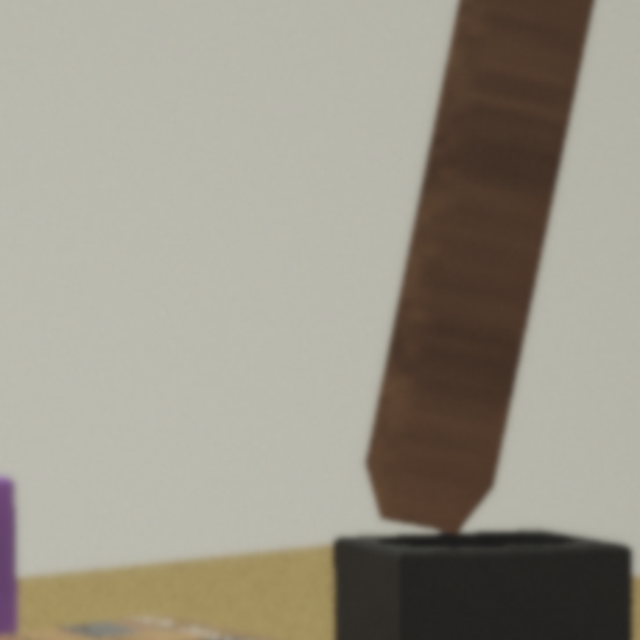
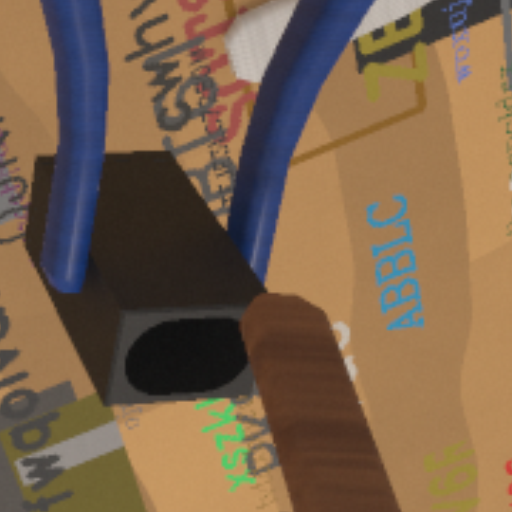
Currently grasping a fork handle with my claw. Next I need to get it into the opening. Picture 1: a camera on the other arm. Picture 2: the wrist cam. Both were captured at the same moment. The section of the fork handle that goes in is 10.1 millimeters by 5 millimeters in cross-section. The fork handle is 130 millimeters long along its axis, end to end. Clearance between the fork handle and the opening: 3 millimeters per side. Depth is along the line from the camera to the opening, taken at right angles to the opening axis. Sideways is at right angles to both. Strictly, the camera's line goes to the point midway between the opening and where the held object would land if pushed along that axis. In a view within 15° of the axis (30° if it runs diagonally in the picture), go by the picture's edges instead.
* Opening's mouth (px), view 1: (475,539)
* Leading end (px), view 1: (418,526)
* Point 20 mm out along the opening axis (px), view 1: (475,296)
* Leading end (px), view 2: (277,304)
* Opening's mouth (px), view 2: (189,356)
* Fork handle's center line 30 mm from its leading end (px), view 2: (330,463)
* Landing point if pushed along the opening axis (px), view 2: (271,294)
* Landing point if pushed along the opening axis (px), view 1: (418,553)

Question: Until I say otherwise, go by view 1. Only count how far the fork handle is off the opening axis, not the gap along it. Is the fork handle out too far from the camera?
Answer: No

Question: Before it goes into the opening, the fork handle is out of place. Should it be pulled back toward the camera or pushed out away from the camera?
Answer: Pushed out

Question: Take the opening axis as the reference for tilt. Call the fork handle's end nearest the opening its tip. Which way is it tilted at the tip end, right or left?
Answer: left

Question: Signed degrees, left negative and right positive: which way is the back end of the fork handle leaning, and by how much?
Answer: +11°

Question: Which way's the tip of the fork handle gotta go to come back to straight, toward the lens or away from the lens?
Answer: Away

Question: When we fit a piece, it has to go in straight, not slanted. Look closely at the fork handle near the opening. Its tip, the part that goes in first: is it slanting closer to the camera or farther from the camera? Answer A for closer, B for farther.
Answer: A
